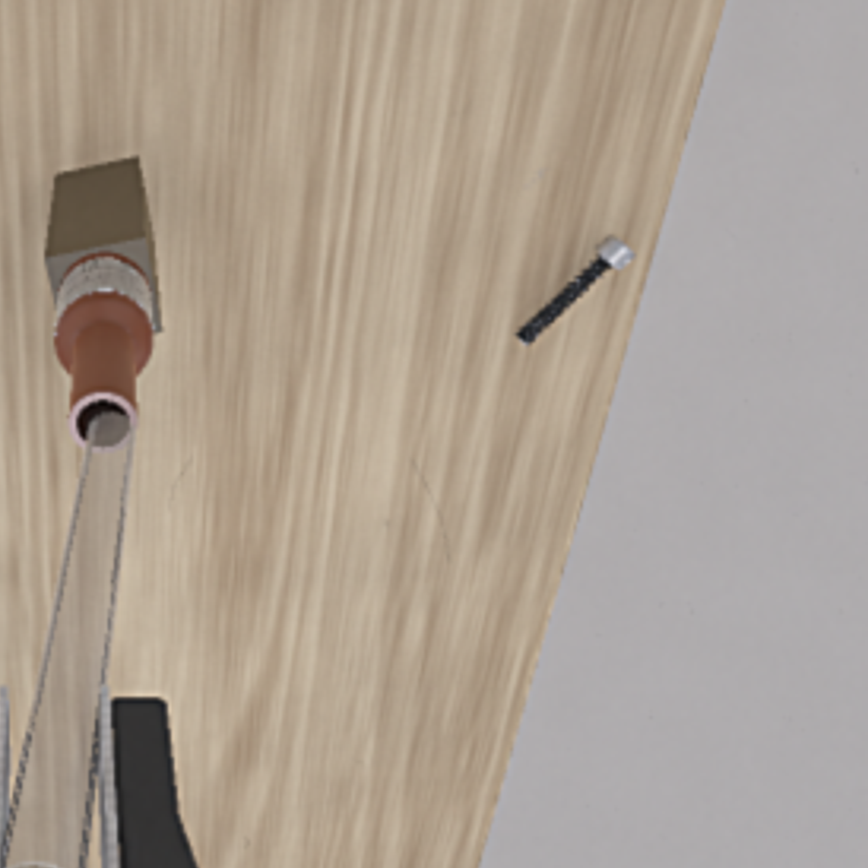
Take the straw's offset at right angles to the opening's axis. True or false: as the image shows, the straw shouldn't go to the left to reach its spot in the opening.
False
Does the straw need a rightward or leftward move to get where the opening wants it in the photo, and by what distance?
Leftward, 1.7 mm
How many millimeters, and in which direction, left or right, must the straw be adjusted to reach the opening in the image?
1.7 mm, left
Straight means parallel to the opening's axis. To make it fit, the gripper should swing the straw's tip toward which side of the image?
Left
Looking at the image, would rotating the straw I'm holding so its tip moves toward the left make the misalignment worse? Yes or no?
No
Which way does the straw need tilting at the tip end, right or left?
Left
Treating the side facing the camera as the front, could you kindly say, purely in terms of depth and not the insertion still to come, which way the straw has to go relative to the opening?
Toward the front
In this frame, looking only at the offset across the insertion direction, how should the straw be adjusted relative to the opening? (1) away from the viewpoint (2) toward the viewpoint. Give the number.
2
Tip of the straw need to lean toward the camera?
Yes
